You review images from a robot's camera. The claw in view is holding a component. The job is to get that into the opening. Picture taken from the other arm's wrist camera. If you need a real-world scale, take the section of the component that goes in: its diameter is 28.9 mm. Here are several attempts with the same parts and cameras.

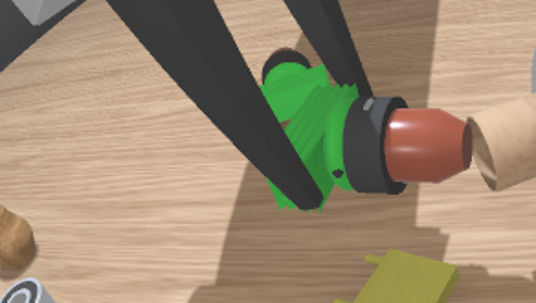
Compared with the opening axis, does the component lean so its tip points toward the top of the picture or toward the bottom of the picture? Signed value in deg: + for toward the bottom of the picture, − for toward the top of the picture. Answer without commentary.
+20
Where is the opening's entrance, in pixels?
[481, 154]

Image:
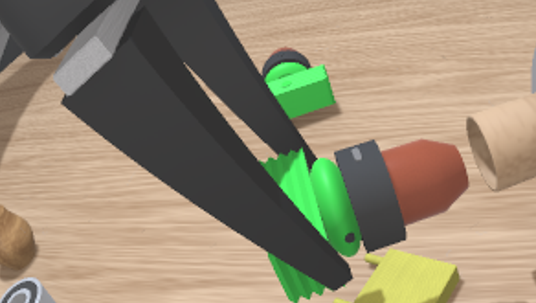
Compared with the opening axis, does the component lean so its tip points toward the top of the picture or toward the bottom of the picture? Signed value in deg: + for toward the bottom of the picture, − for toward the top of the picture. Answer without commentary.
+2
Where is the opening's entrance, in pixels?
[481, 154]
